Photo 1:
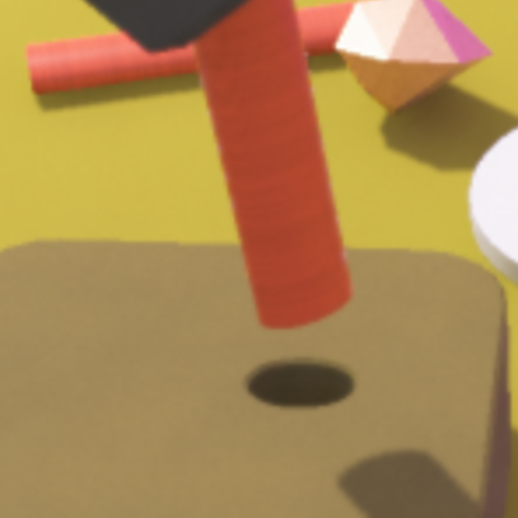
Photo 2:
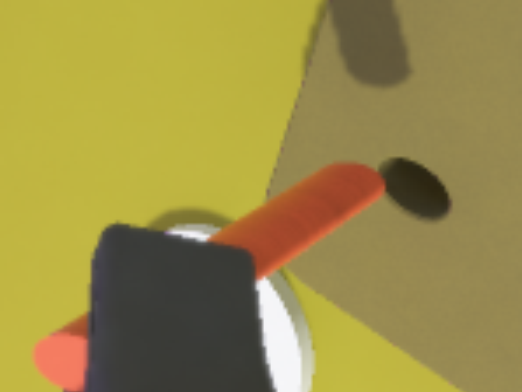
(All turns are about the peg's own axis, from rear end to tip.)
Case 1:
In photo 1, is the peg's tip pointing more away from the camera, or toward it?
away
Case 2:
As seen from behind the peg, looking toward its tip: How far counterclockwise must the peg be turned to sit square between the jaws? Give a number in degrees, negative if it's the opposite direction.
-30
